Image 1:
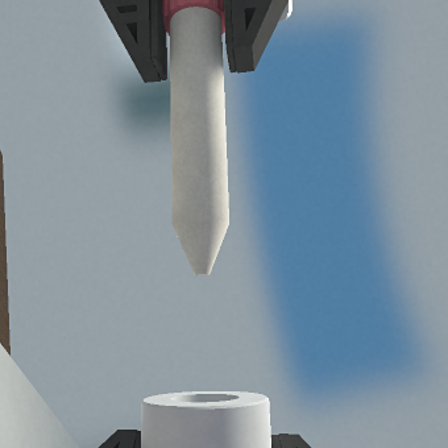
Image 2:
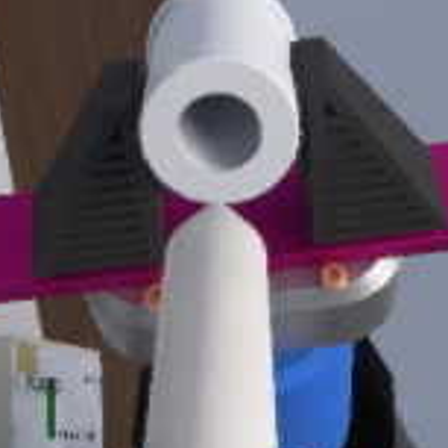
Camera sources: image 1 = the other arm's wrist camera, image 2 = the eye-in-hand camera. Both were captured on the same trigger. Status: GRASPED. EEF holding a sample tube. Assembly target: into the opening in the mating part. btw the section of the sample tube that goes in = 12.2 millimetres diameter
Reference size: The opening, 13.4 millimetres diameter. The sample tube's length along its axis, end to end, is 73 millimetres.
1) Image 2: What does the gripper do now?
It's lined up and straight, so slide it straight in.
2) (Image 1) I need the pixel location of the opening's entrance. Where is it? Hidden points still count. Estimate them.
[205, 397]
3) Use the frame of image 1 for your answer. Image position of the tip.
[202, 275]
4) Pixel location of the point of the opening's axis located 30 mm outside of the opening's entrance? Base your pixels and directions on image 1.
[201, 247]
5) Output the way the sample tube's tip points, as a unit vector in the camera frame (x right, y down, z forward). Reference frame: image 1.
[0.02, 0.98, -0.22]
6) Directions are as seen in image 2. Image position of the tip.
[217, 212]
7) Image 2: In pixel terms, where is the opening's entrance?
[219, 133]
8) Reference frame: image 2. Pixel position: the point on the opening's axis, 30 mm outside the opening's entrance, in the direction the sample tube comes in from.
[216, 236]
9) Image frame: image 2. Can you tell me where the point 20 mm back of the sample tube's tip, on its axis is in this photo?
[214, 302]
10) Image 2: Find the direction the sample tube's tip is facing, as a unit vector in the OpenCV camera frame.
[0.03, -0.29, 0.96]
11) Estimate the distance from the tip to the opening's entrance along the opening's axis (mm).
24.1
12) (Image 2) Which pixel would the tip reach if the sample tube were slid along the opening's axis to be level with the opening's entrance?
[219, 132]
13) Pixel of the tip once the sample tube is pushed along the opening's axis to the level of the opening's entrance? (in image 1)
[205, 397]
